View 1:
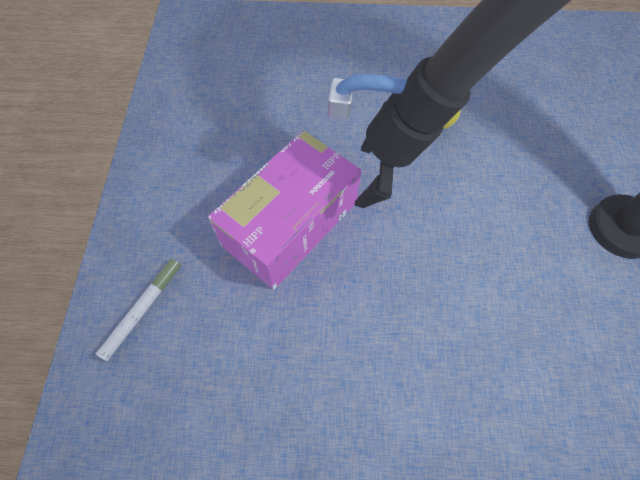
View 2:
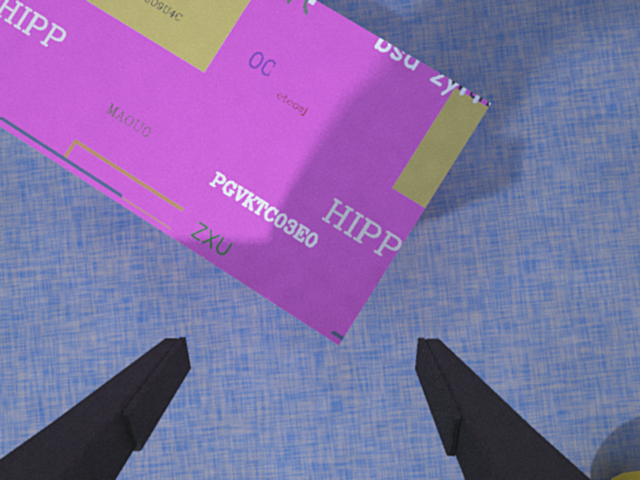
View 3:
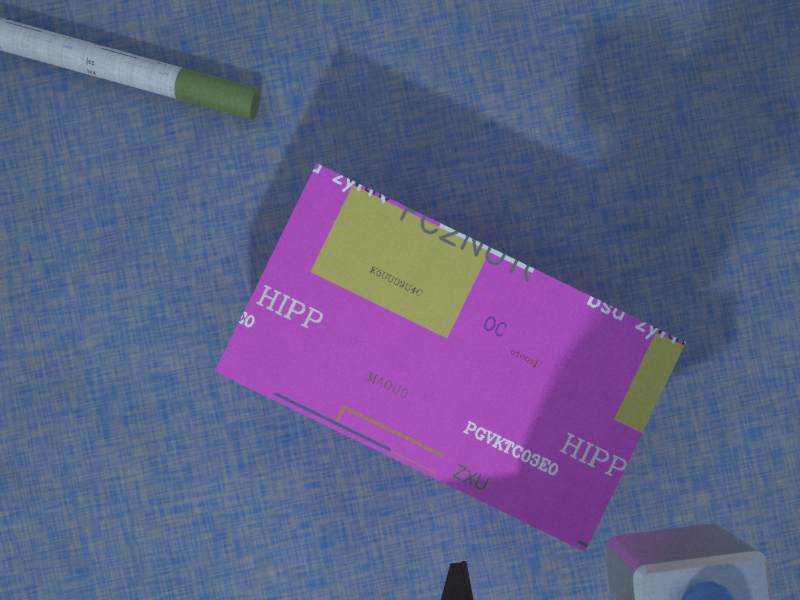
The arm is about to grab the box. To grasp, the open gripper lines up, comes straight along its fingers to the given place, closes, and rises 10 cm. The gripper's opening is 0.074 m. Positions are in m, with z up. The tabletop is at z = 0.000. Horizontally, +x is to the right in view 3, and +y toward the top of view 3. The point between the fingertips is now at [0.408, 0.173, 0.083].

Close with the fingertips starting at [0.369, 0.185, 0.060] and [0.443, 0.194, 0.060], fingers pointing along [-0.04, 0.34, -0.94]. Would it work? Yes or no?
No
